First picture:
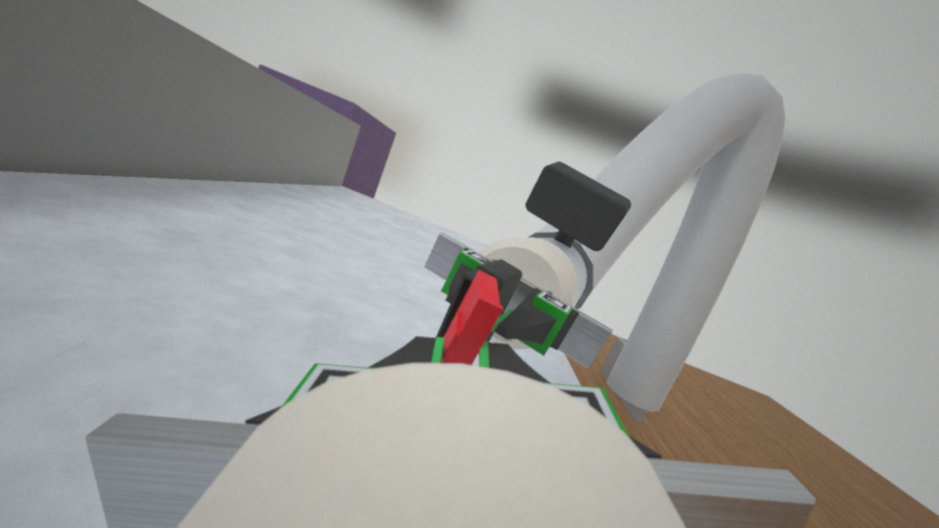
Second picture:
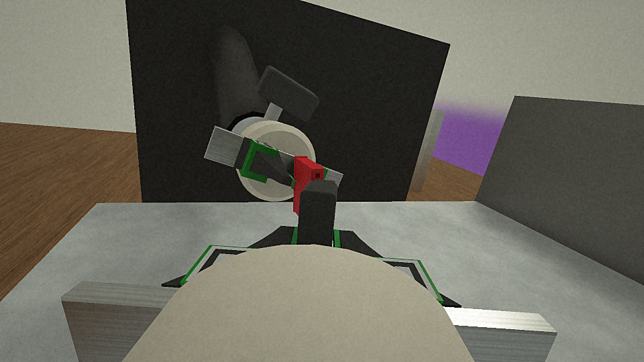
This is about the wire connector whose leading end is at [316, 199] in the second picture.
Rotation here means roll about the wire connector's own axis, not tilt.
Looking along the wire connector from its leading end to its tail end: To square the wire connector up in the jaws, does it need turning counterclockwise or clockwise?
Clockwise

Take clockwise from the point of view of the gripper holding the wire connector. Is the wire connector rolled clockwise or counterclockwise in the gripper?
Clockwise

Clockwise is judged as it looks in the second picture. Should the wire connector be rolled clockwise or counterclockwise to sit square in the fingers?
Clockwise

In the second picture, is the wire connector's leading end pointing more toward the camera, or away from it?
Toward
